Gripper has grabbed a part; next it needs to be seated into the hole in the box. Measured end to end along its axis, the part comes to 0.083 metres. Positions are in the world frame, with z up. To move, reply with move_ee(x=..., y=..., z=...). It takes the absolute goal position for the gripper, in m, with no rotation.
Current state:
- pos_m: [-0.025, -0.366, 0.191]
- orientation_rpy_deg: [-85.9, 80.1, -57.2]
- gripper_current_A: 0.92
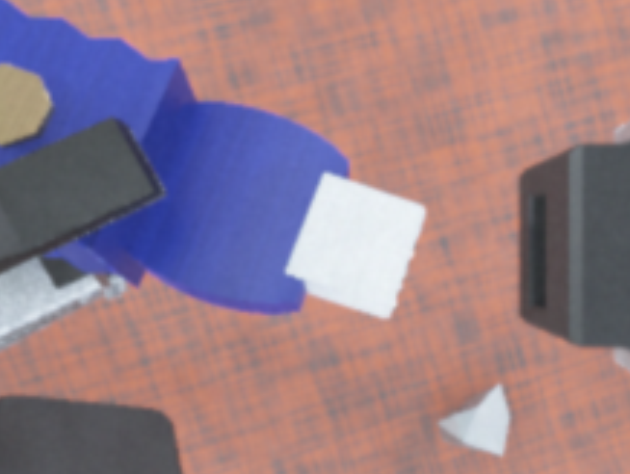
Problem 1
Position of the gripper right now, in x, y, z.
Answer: [-0.025, -0.366, 0.191]
